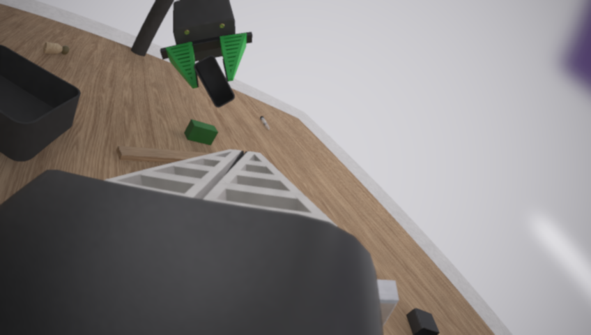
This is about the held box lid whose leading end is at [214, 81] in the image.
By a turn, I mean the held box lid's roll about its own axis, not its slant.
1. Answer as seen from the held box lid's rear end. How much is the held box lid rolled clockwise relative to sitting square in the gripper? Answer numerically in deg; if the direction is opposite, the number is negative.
19
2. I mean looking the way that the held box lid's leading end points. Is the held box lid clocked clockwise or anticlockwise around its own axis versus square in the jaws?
Clockwise
